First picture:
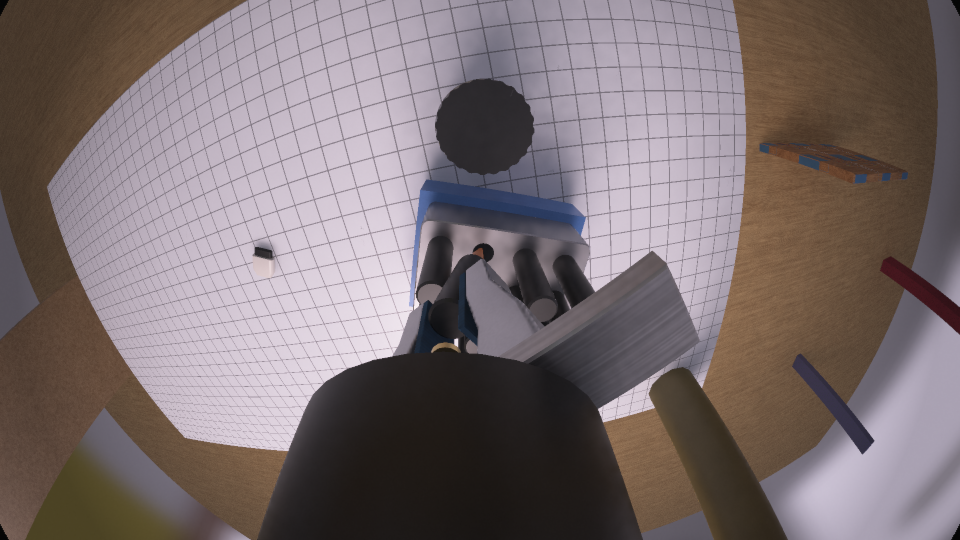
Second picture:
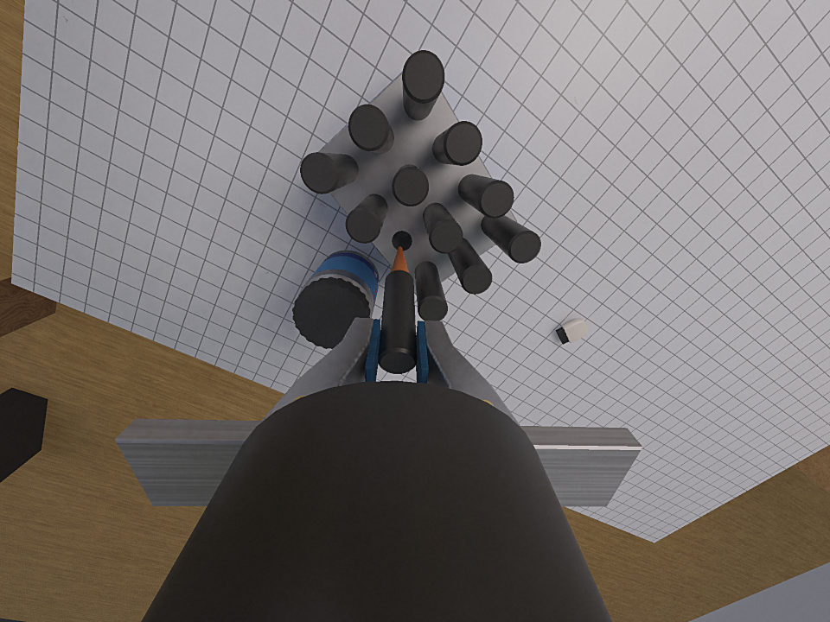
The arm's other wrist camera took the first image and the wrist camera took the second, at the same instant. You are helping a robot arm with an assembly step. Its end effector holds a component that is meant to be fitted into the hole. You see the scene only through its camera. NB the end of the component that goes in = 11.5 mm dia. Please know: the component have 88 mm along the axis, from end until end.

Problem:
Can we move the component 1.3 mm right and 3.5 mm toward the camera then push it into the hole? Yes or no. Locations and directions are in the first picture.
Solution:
No. That move goes the wrong way. Swing the component's back end 8° right and 10° away from the camera, pivoting on its tip. Shift the component 1.3 mm right and 3.5 mm away from the camera. Then slide it straight in.
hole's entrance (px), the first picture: (483, 253)
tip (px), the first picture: (480, 249)
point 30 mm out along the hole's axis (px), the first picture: (486, 278)
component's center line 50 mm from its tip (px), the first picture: (467, 279)
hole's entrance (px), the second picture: (402, 241)
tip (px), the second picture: (400, 248)
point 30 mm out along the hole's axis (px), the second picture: (401, 255)
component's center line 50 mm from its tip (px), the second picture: (399, 299)
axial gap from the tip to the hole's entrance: 2.9 mm
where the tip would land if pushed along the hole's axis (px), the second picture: (400, 246)
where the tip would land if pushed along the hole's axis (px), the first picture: (480, 247)
